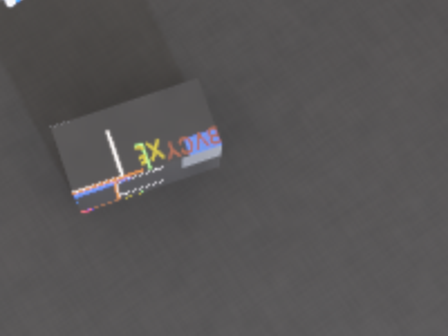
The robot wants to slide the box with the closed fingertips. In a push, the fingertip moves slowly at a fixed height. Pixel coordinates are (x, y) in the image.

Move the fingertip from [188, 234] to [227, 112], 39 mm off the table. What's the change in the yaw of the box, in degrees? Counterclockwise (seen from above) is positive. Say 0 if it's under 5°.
23
